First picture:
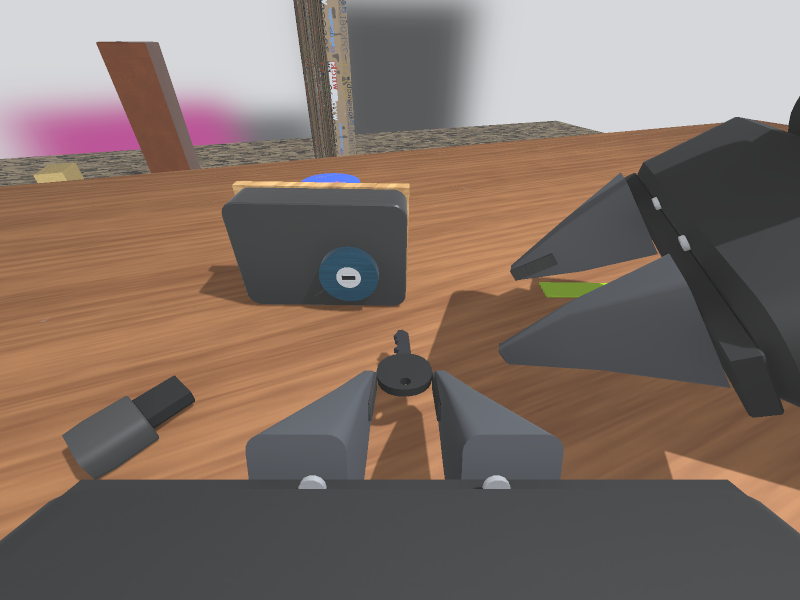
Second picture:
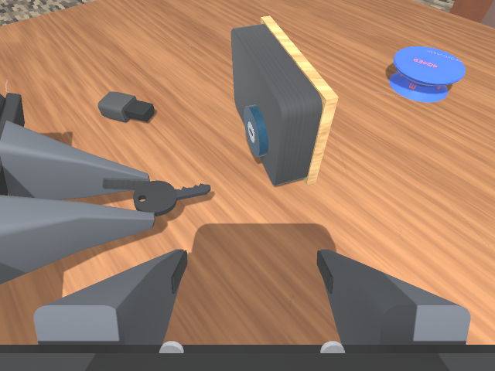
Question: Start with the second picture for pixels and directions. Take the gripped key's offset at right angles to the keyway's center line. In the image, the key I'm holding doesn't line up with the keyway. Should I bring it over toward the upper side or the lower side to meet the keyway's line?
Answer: upper
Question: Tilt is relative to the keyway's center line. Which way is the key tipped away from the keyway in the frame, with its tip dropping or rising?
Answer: dropping
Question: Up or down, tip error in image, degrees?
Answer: Down 4.1°
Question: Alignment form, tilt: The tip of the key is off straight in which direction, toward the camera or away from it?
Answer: The tip is off straight by 9.5° away from the camera.
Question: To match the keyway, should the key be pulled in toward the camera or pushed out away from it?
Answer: Pushed out
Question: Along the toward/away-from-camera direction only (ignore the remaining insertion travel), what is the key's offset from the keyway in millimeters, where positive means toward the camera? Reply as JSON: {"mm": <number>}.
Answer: {"mm": 13.1}
